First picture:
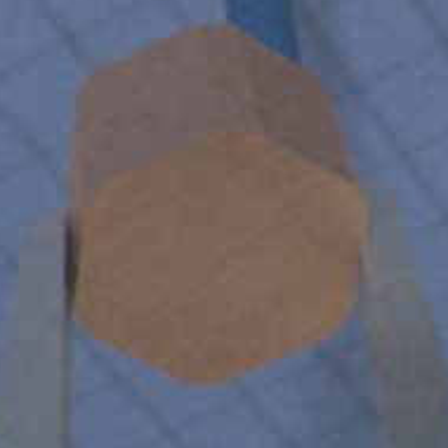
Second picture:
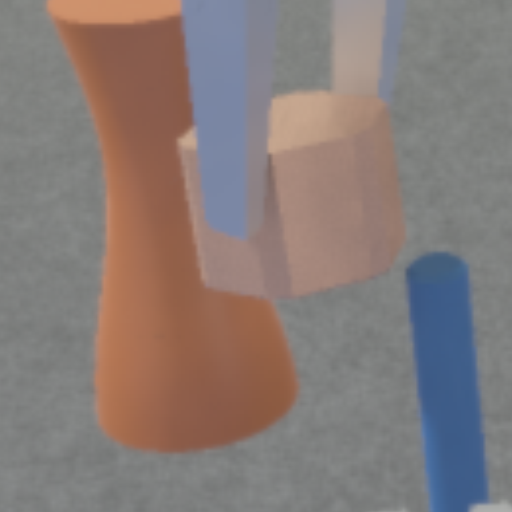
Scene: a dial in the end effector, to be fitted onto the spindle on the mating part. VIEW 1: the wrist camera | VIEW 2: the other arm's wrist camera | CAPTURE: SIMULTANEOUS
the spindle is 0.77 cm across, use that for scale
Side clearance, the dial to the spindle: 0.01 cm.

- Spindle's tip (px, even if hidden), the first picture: (287, 237)
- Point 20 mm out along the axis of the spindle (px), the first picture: (306, 393)
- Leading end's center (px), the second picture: (306, 261)
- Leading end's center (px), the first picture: (198, 143)
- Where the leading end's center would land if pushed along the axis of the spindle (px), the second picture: (307, 274)

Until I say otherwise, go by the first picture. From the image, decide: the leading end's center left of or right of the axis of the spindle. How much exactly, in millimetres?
7.4 mm left

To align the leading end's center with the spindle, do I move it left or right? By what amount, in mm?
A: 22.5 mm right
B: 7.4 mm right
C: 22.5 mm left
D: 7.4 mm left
B
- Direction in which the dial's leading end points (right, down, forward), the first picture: [-0.18, -0.42, 0.89]
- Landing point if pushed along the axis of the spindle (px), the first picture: (197, 131)

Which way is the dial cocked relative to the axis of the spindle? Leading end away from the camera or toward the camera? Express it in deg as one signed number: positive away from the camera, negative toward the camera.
+5

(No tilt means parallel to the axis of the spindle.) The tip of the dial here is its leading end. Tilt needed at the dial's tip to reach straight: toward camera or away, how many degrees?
Toward, 5°
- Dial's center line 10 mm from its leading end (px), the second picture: (293, 184)
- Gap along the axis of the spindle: 1.8 mm
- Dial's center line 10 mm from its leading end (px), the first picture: (210, 206)

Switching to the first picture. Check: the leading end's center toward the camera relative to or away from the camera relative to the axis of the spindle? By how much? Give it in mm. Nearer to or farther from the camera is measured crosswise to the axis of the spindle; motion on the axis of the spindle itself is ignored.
13.8 mm toward

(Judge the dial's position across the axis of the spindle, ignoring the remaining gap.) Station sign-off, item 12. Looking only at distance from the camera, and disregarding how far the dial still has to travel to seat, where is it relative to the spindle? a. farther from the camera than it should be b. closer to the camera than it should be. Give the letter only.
b
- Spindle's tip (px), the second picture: (436, 263)

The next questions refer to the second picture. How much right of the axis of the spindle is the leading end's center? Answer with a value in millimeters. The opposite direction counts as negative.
-15.7
